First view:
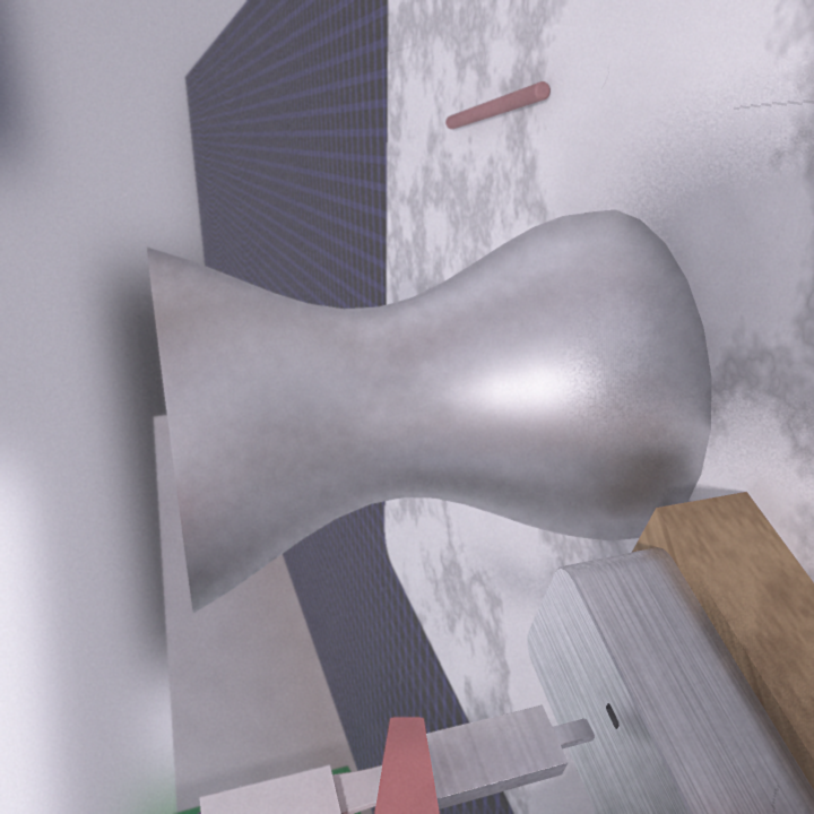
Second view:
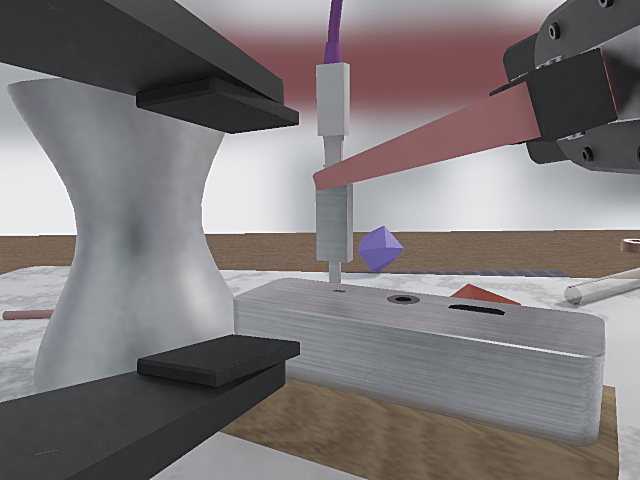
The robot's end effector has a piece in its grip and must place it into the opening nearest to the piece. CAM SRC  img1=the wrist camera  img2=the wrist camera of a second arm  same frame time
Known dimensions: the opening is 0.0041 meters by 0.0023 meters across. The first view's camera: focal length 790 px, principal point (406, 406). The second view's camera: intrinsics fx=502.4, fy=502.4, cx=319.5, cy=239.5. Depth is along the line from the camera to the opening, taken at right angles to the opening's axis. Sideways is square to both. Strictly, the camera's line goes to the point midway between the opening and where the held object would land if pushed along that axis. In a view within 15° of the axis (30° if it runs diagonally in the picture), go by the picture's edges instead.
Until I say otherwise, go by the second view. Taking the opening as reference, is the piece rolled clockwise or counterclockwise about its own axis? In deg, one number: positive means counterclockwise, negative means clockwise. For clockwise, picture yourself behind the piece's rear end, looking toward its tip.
+4
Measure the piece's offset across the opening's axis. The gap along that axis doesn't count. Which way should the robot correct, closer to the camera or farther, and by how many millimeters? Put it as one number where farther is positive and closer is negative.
+2.8 mm
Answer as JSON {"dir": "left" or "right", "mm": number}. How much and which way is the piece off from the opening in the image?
{"dir": "left", "mm": 1.3}
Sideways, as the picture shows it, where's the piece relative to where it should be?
Too far left
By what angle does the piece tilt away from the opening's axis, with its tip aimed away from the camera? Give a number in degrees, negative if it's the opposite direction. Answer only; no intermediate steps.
0
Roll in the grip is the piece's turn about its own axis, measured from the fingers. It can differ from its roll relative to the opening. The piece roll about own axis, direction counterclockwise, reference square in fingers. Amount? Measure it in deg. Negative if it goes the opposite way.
-19
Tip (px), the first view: (589, 729)
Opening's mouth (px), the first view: (612, 716)
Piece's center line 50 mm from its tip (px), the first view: (296, 807)
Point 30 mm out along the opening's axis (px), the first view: (444, 760)
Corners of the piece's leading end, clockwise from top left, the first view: (585, 716), (595, 736), (592, 741), (583, 721)
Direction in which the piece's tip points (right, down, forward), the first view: [0.95, -0.12, 0.28]
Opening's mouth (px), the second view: (339, 291)
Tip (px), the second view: (335, 282)
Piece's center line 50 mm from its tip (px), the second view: (333, 114)
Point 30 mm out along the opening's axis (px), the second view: (338, 194)
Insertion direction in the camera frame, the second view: [0.02, 0.99, 0.17]
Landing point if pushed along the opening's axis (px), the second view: (335, 293)
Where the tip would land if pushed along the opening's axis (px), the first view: (607, 724)
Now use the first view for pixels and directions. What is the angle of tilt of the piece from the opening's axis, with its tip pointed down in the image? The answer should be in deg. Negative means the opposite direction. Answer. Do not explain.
0
